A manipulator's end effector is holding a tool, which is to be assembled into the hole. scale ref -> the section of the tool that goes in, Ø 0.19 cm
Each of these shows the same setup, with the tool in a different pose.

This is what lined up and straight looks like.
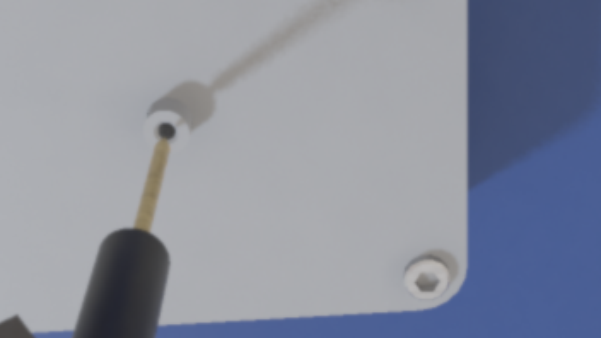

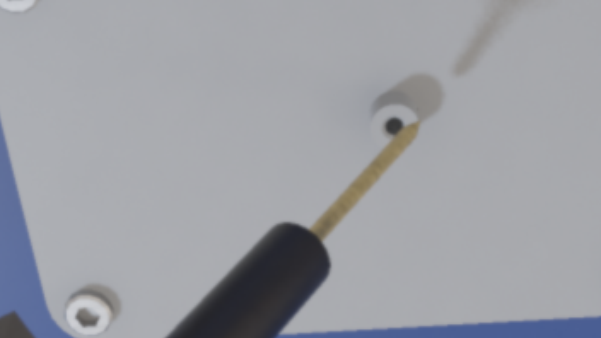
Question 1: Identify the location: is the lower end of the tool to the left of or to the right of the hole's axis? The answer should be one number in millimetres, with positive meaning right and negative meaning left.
+2.9

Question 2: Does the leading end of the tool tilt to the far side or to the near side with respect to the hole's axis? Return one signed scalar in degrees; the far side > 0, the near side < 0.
-1

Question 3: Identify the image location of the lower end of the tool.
(419, 121)

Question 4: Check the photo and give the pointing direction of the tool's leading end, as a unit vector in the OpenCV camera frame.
[0.45, -0.62, 0.64]

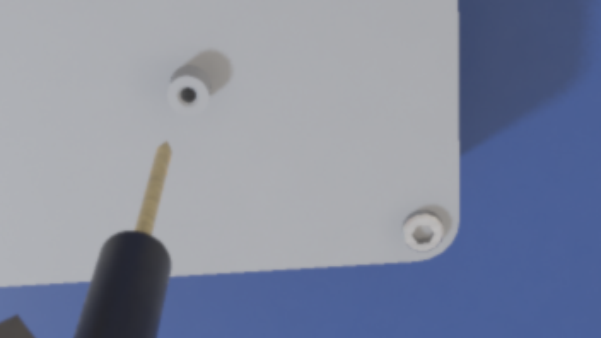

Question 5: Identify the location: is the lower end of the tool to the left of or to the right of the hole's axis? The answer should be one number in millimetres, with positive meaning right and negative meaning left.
-1.3

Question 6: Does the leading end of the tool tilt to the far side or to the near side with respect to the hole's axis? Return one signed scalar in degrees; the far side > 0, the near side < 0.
0

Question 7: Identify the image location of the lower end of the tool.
(166, 142)

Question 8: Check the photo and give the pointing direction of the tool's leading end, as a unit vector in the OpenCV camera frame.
[0.00, -0.62, 0.79]

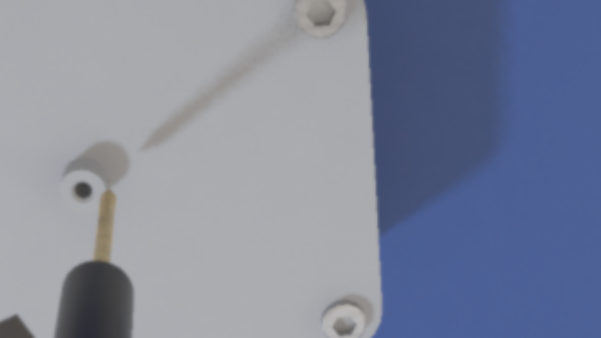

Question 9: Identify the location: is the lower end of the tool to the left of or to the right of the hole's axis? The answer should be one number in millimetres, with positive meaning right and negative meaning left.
+3.1

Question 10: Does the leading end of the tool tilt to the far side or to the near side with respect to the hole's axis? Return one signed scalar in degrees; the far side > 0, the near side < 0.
+3

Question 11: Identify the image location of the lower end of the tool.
(109, 189)

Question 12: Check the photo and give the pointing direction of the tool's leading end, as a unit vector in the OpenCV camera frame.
[-0.11, -0.54, 0.83]

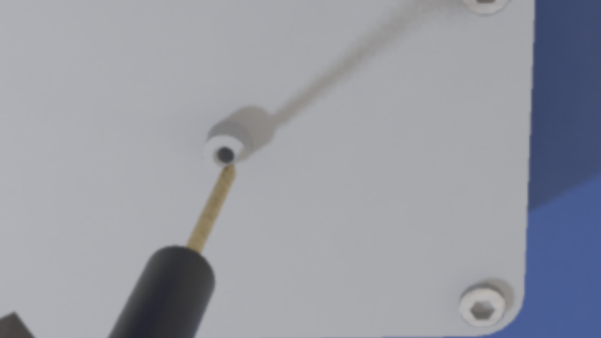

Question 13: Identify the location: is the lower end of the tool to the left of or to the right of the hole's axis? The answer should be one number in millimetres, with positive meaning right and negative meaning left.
+1.2

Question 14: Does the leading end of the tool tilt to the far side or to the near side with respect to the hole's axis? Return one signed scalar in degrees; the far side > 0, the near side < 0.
+3

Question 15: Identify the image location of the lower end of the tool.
(233, 164)

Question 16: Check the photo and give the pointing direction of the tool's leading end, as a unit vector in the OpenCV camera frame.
[0.12, -0.59, 0.80]
